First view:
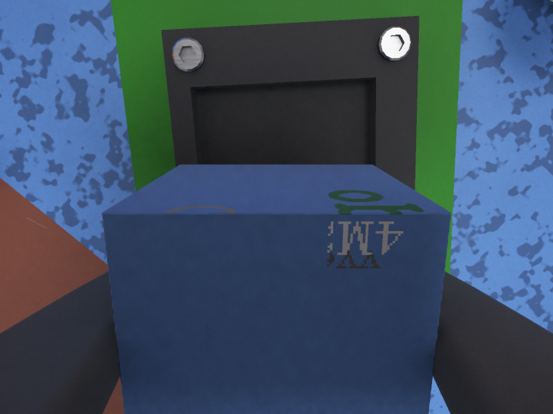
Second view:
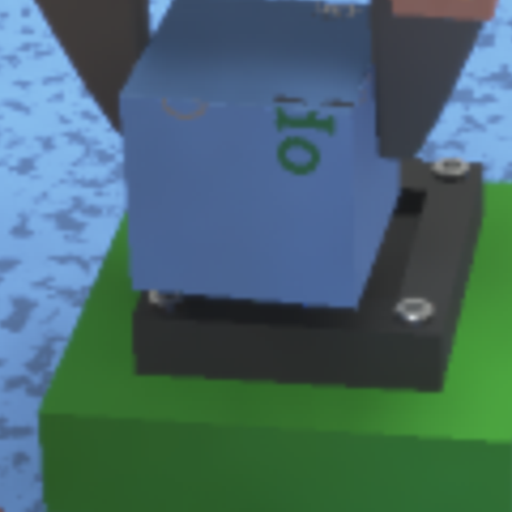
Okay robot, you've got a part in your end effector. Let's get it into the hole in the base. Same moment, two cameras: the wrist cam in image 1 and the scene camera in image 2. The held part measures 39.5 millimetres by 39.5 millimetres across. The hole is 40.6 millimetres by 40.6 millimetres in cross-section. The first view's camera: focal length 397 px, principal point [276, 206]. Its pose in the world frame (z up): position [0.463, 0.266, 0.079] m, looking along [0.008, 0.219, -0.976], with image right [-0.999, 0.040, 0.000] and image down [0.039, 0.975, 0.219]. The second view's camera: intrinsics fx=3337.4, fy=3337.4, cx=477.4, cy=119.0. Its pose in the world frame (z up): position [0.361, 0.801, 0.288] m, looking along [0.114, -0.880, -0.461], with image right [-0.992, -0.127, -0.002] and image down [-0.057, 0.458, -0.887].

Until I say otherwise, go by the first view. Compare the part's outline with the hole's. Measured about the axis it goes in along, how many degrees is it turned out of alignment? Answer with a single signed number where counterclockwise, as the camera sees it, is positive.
-2.9 degrees

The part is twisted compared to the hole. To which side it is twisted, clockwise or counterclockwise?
Clockwise

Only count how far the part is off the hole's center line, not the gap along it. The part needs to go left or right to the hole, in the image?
Right

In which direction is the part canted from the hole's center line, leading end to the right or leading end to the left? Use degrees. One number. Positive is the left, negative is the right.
0.0

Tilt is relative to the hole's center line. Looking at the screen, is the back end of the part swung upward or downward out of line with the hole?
downward

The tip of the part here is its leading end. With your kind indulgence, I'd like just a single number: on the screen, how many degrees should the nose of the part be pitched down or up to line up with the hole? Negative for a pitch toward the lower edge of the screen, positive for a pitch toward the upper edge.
-1.7°

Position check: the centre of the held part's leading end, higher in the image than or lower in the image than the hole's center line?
lower

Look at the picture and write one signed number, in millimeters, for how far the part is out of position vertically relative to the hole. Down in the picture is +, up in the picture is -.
+16.5 mm

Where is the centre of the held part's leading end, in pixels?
[276, 254]

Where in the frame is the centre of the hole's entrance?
[287, 174]

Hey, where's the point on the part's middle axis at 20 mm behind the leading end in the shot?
[276, 297]

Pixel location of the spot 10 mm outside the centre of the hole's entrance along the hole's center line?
[288, 181]

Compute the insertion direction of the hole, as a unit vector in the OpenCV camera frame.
[0.00, -0.22, 0.98]

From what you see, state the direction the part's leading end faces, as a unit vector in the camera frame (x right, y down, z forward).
[0.00, -0.25, 0.97]

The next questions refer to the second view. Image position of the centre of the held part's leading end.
[268, 240]

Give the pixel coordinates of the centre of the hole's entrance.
[303, 236]

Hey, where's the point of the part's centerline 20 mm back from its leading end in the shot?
[264, 142]

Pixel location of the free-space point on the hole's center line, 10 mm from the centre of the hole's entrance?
[302, 188]

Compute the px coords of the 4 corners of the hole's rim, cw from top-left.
[214, 178], [428, 189], [398, 299], [172, 286]

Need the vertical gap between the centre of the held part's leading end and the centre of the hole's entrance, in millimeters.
8.2

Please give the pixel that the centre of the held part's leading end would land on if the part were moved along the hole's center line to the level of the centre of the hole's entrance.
[270, 280]

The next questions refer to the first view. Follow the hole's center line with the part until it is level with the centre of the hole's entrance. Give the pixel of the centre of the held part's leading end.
[276, 242]

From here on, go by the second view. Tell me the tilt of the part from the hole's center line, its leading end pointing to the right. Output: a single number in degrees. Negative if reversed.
0.4
